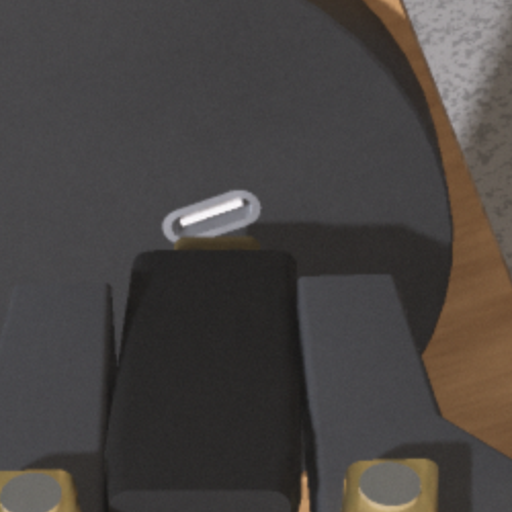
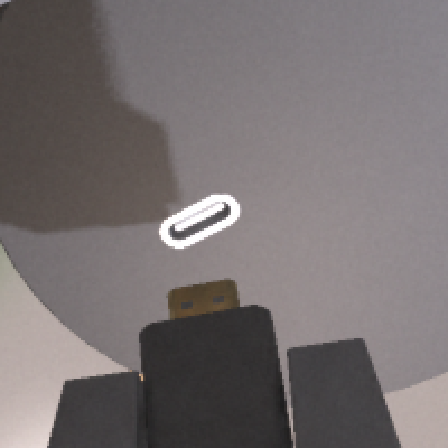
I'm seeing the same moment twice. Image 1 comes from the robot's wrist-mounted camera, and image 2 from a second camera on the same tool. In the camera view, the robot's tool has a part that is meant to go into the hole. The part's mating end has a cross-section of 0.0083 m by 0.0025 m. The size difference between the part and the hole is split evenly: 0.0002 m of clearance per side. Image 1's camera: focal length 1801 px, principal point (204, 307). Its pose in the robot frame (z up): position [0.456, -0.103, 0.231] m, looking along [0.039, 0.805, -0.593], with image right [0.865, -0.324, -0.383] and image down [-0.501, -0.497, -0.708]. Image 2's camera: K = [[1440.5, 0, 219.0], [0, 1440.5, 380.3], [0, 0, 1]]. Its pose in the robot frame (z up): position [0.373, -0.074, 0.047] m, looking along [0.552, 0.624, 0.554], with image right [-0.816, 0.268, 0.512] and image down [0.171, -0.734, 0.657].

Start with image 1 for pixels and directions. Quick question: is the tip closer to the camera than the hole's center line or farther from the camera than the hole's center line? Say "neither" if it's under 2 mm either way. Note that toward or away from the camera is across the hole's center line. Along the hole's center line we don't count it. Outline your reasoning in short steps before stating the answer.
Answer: Image 1: tip at (217, 246), hole at (211, 217)
Image 2: tip at (202, 289), hole at (199, 221)
Let g be the gap along the axis, d the offset away from image 1's camera, and s the offset to the right in image 1
s ≈ 0.4 mm
In image 1 it looks 2.8 mm out along the axis: 0.6 g + 0.8 d = 2.8
In image 2 it looks 8.0 mm out along the axis: 0.55 g - 0.82 d + 0.14 s = 8.0
Solving: g = 9.3 mm, d = -3.5 mm
Answer: Closer
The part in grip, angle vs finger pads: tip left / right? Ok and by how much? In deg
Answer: Right, 3°
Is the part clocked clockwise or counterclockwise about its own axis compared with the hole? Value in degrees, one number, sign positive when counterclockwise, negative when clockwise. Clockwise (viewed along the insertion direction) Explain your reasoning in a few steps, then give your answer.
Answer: Across its tip, its midline runs from (174, 246) to (259, 246)
Matched to the hole, that would run from (177, 260) to (256, 232)
So it's rolled about 21° clockwise
Answer: -21
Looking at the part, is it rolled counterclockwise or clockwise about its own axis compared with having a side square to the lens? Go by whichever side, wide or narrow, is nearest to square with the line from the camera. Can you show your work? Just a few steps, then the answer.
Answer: Across its tip, its midline runs from (174, 246) to (259, 246)
Square to the camera, that would run from (174, 244) to (259, 249)
So it's rolled about 4° counterclockwise
Answer: Counterclockwise
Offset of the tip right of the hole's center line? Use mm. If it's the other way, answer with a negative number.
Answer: 0.4
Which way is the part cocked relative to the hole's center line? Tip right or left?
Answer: Right
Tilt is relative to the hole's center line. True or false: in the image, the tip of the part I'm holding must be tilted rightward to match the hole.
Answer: False
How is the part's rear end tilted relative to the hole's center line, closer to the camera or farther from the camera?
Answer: Closer
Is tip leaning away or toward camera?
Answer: away
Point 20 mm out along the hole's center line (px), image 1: (216, 346)
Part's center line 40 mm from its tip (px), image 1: (202, 487)
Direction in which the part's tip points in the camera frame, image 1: [0.03, -0.49, 0.87]
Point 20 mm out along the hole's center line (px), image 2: (201, 320)
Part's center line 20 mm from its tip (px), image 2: (218, 420)
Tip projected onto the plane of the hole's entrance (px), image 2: (201, 244)
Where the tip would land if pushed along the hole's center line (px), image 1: (214, 189)
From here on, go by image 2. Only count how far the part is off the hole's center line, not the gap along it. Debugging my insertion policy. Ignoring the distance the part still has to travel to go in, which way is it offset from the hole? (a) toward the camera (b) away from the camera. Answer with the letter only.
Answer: b
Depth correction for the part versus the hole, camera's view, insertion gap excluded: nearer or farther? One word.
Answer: nearer
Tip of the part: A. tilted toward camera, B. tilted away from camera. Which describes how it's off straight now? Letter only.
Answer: A
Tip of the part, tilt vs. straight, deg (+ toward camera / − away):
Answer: 10°
